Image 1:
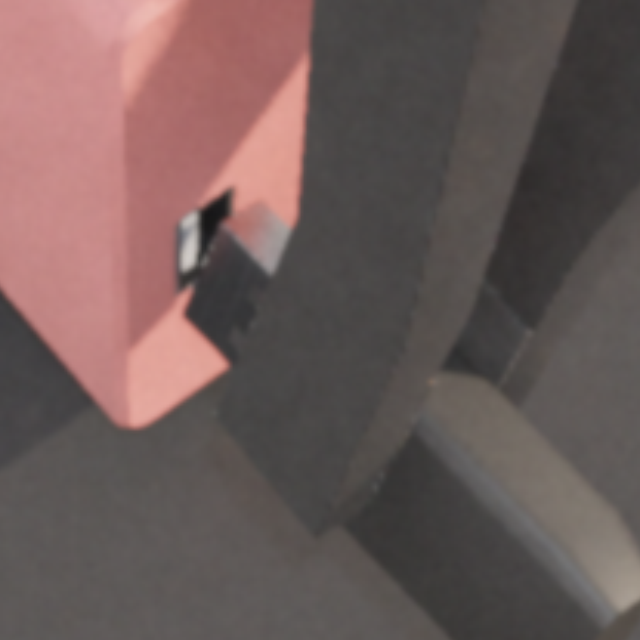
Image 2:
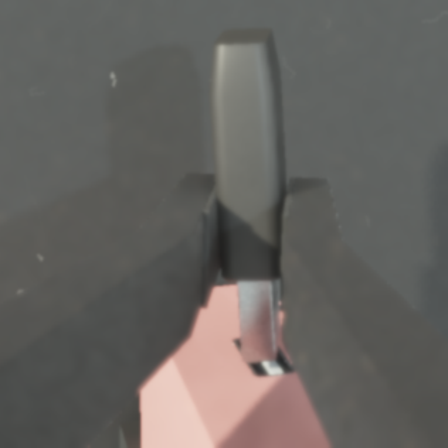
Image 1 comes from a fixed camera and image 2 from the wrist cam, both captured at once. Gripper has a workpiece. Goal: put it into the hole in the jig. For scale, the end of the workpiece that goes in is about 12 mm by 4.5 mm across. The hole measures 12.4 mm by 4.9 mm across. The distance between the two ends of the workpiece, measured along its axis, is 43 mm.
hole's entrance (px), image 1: [204, 241]
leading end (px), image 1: [219, 256]
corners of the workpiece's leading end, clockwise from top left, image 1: [220, 220], [261, 195], [218, 291], [178, 315]
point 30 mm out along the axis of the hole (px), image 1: [454, 527]
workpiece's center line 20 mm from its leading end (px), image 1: [397, 437]
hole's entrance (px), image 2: [263, 355]
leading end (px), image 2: [262, 343]
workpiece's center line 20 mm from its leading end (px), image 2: [253, 203]
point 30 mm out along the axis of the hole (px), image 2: [264, 142]
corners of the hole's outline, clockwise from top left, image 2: [234, 339], [267, 335], [293, 372], [257, 376]
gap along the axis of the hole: 1.7 mm
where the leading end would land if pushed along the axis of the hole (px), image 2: [262, 355]
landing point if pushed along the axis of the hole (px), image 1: [205, 240]
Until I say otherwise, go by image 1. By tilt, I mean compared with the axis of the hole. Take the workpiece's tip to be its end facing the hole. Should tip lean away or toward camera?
away
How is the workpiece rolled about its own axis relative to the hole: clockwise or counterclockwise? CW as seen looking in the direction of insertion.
clockwise
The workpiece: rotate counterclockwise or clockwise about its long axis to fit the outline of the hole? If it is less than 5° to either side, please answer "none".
counterclockwise
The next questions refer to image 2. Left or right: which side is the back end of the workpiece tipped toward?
Left
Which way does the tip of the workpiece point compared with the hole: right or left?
Right
